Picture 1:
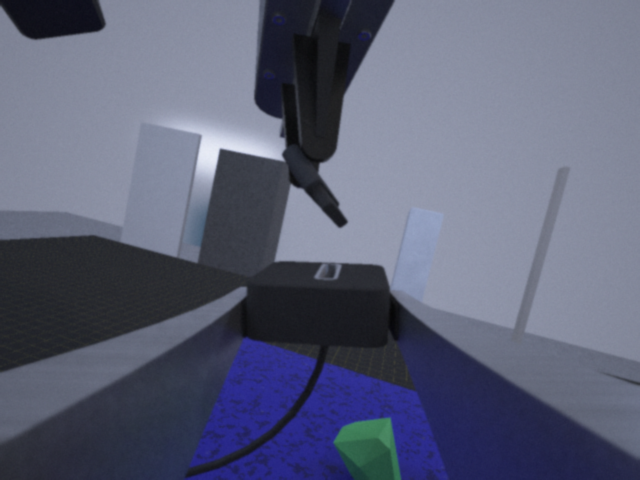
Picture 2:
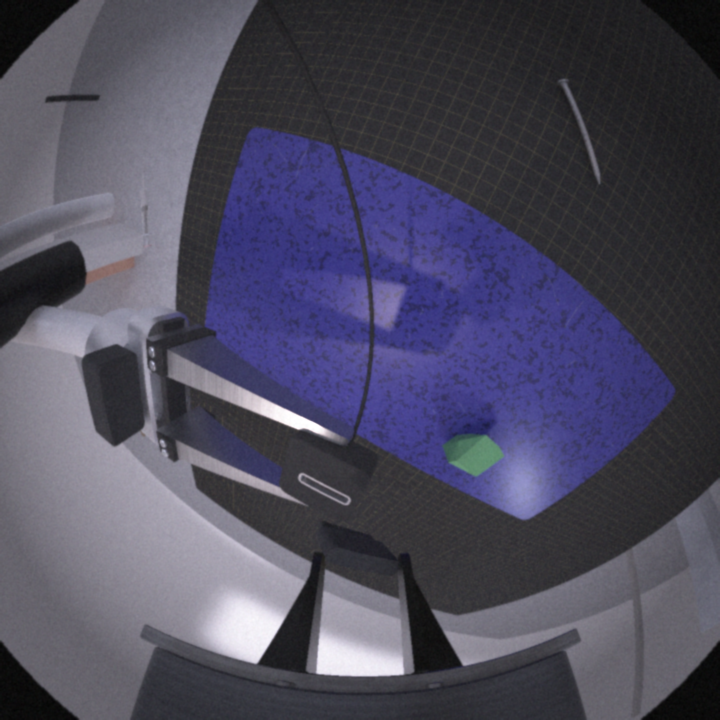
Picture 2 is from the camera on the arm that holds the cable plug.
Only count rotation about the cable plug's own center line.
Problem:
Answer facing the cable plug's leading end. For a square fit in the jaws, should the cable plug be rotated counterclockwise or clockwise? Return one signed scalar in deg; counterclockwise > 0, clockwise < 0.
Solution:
-25
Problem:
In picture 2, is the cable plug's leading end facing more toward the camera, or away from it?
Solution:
away
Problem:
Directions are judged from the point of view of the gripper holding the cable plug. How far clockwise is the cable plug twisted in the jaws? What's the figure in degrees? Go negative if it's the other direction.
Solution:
25
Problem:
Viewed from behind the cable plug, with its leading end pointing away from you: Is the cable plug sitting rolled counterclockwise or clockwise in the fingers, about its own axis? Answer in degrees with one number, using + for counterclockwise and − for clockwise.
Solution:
-25
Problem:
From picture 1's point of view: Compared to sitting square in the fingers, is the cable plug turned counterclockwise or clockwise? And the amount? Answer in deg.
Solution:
counterclockwise, 25°
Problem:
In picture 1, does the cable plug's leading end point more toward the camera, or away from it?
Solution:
toward
